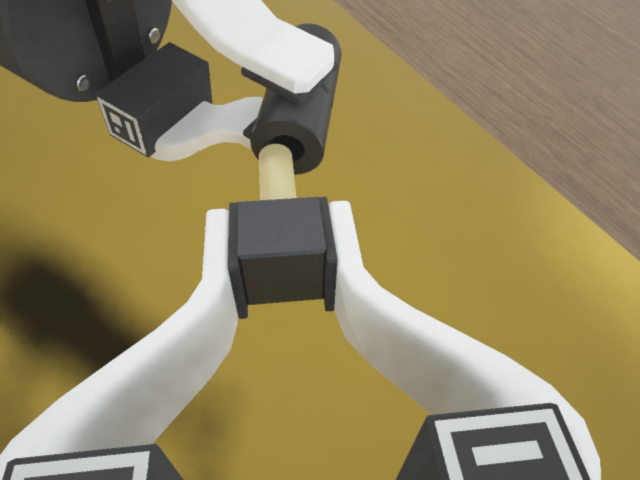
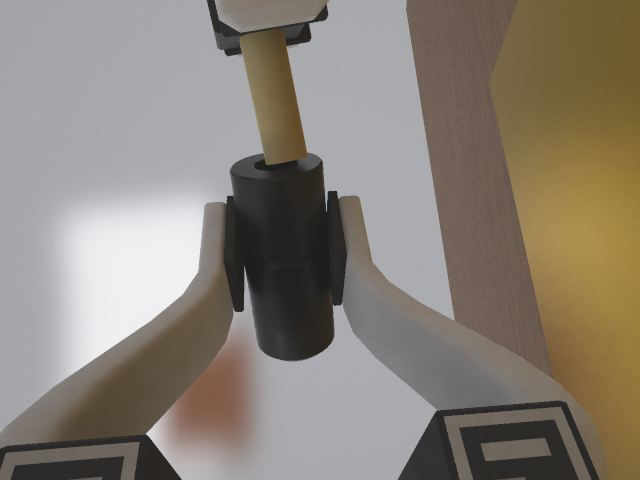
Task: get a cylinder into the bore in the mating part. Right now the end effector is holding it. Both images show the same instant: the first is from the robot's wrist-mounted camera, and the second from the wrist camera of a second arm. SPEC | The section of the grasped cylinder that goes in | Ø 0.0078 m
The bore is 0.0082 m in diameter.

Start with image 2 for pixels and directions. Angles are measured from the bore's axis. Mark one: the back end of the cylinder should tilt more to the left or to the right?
right
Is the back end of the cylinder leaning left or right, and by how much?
Left, 6°
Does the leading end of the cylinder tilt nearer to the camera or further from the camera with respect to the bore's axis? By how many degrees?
nearer, 13 deg
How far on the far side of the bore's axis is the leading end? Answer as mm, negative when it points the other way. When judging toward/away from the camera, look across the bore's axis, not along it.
-2.5
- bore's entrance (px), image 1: (286, 149)
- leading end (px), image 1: (275, 157)
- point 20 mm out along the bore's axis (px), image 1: (270, 214)
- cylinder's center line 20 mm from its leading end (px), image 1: (279, 218)
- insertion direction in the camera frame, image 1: [0.13, -0.80, 0.59]
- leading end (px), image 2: (287, 160)
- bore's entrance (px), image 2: (276, 163)
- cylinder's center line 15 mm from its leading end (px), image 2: (269, 75)
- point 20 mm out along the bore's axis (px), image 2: (263, 50)
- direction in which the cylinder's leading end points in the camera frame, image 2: [0.19, 0.95, 0.24]
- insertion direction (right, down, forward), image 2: [0.07, 0.89, 0.44]
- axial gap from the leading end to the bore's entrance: 1.1 mm
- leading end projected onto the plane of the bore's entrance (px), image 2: (287, 166)
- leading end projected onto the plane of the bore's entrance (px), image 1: (276, 154)
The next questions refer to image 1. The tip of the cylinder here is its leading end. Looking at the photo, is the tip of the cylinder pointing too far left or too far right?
It's pointing too far left.
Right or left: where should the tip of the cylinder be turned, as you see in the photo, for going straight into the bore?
right
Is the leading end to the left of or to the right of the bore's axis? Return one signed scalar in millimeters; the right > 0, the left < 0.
-2.1
